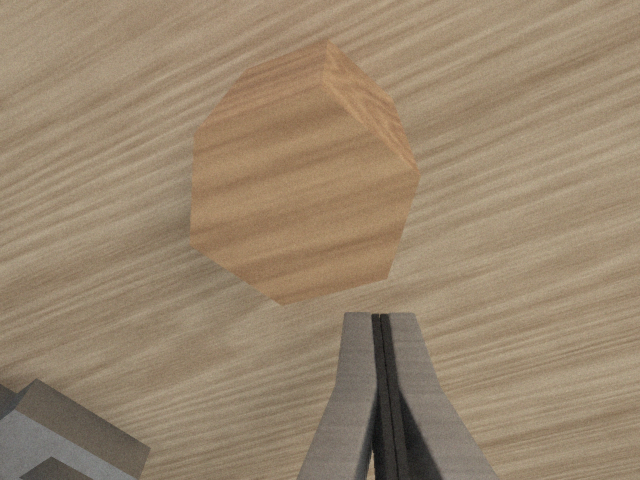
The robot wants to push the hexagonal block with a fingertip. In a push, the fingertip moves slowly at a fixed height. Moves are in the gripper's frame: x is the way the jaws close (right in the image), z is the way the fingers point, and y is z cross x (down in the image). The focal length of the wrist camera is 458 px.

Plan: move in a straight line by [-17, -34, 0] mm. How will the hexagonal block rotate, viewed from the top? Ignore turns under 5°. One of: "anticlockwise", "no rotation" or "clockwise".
clockwise
